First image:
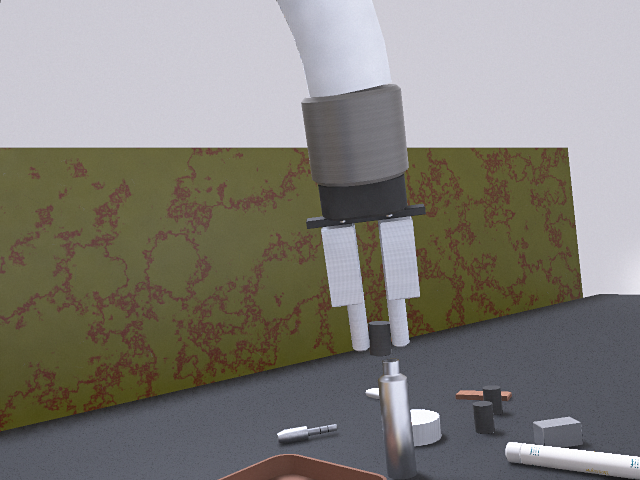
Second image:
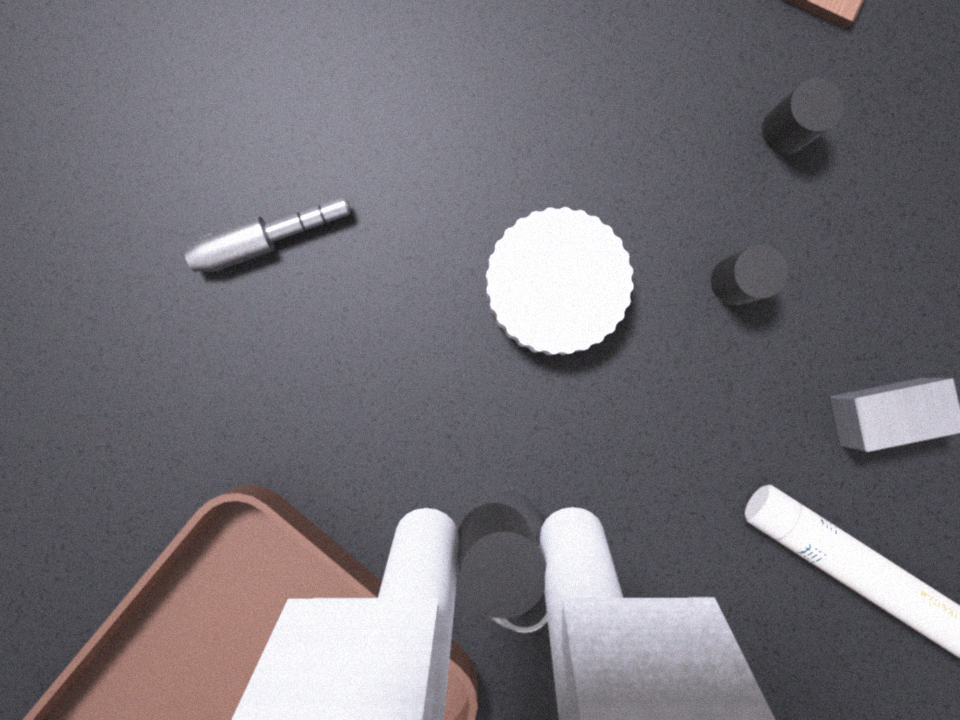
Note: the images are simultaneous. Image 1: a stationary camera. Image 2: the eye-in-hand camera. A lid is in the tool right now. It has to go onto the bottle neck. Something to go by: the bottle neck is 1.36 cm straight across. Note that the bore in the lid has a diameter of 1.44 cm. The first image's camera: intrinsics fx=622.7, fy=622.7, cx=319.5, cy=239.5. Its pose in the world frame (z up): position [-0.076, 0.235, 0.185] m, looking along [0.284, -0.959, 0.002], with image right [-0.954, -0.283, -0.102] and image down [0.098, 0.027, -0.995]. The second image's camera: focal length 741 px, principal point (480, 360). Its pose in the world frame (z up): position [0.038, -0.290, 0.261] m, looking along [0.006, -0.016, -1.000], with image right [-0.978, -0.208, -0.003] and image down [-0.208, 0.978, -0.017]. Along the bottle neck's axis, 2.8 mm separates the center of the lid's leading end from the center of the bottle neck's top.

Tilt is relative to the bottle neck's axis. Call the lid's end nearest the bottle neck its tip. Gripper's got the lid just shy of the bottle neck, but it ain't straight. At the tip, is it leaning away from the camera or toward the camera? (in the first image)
Away
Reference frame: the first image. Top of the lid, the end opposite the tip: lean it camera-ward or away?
Away
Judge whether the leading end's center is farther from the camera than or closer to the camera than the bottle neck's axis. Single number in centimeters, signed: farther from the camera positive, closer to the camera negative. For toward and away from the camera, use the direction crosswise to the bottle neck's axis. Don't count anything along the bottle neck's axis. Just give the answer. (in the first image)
1.53
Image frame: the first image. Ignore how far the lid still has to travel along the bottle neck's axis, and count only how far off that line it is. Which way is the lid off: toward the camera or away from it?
Away from the camera, 15.3 mm.
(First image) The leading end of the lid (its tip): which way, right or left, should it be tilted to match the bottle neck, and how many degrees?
Right, 4°
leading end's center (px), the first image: (380, 353)
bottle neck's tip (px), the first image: (390, 360)
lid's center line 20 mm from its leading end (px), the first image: (379, 329)
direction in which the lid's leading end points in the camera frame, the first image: [0.04, 1.00, 0.05]
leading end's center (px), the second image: (494, 539)
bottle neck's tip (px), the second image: (524, 603)
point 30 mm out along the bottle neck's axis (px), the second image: (533, 652)
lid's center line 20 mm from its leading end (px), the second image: (501, 567)
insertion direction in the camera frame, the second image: [0.00, 0.02, 1.00]
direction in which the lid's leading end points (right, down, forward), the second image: [-0.06, -0.04, 1.00]
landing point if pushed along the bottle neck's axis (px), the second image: (493, 536)
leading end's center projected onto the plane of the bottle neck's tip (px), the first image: (380, 357)
